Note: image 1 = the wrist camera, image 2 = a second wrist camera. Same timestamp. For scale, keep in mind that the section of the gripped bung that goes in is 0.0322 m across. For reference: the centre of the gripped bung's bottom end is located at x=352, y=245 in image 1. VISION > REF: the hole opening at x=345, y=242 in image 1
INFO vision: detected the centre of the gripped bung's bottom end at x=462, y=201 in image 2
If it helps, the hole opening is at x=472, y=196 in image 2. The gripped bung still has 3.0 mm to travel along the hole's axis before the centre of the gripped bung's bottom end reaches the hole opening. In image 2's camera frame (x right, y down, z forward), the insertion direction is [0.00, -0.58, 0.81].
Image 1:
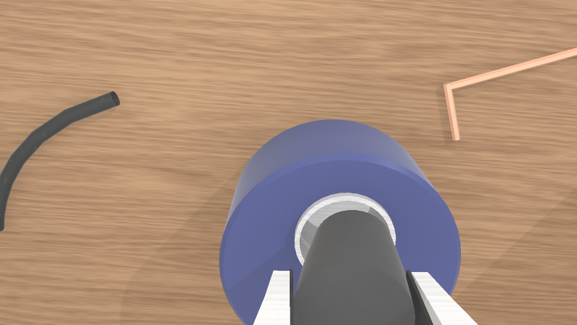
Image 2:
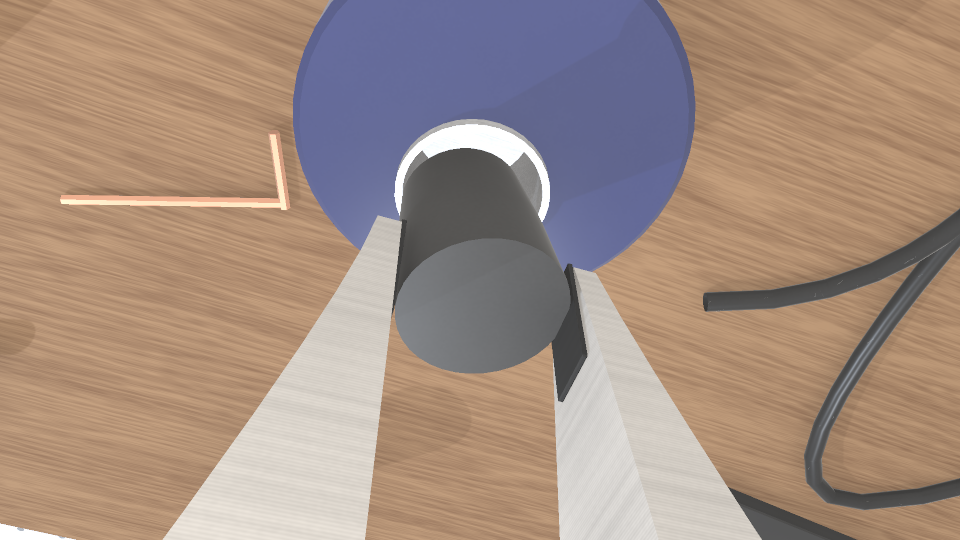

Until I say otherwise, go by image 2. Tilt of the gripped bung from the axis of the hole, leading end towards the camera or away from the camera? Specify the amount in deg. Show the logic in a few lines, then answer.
If it were straight, the gripped bung would be seen about 31° from end-on
It's seen about 33° from end-on
Its tail end leans 33 - 31 = 2° away from the camera, so its leading end points towards the camera
Final answer: 2° towards

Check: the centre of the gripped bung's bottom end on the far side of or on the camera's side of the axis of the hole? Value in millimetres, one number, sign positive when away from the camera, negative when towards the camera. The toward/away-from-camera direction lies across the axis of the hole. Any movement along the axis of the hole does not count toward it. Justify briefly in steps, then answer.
Image 2: leading end at x=462, y=201, hole at x=472, y=196
Image 1: leading end at x=352, y=245, hole at x=345, y=242
Let g be the gap along the axis, d the offset away from image 2's camera, and s the offset to the right in image 2
s ≈ -2.4 mm
In image 2 it looks 1.3 mm out along the axis: 0.5 g + 0.86 d + 0.01 s = 1.3
In image 1 it looks 1.6 mm out along the axis: 0.51 g - 0.86 d + 0.03 s = 1.6
Solving: g = 3.0 mm, d = -0.2 mm
Final answer: -0.2

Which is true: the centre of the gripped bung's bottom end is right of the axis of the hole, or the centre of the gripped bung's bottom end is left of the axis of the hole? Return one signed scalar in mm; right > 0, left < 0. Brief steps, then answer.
Leading end at x=462, y=201, hole at x=472, y=196
Gap along the axis ≈ 3.0 mm
Pushed straight in, it lands at x=462, y=194
Its miss has a component of 10.2 px left
Scale that way ≈ 4.25 px/mm
Offset = 10.2 / 4.25 = 2.4 mm
Final answer: -2.4

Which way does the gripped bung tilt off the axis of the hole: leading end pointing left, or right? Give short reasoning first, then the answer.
Leading end at x=462, y=201
30 mm back along its center line: x=477, y=281
If it were straight, that would be at x=459, y=277
The difference has a component of 18.8 px right
At about 4.97 px/mm, that's 18.8 / 4.97 = 3.8 mm
Its tail end leans asin(3.8 / 30) = 7° that way, so its leading end points left
Final answer: Left

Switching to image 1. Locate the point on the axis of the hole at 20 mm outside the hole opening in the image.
x=352, y=273

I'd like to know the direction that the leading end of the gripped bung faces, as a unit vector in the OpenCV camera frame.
[0.13, -0.34, 0.93]

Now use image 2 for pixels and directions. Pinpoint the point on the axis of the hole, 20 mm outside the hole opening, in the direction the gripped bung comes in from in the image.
x=471, y=243

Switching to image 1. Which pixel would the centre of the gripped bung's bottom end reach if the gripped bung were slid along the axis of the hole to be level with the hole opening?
x=351, y=241

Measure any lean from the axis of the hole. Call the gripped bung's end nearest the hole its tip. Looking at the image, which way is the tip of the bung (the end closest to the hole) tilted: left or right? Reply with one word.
right

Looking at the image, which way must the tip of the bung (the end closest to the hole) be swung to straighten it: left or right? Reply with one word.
left
